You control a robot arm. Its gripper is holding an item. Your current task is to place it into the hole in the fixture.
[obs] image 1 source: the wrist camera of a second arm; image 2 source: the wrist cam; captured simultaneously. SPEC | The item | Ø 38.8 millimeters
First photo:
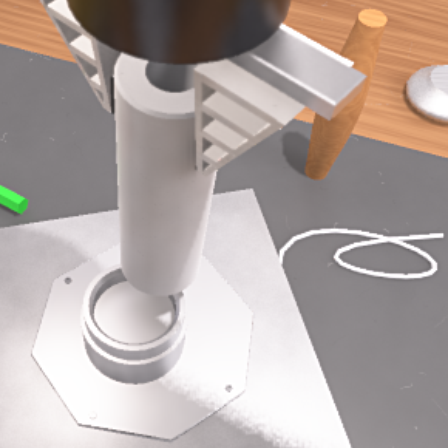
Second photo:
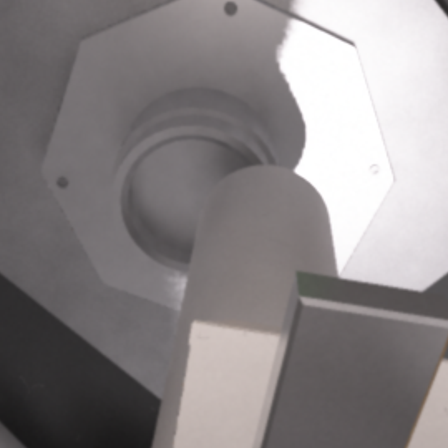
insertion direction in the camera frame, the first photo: [-0.03, 0.48, 0.88]
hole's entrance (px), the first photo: (134, 304)
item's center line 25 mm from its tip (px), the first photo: (162, 231)
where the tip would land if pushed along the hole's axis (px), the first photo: (159, 274)
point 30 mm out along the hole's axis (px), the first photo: (134, 270)
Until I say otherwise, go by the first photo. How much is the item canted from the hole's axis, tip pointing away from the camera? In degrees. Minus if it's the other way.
2
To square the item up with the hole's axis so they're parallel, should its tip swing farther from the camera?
no
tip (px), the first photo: (160, 261)
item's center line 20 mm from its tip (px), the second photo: (264, 259)
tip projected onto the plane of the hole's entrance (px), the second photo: (264, 212)
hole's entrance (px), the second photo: (194, 207)
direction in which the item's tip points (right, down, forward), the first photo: [-0.03, 0.44, 0.90]
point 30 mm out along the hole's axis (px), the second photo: (187, 250)
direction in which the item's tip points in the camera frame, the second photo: [0.03, -0.55, 0.84]
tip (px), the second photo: (265, 228)
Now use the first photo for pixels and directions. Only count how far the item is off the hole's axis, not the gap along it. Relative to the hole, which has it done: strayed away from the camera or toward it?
away
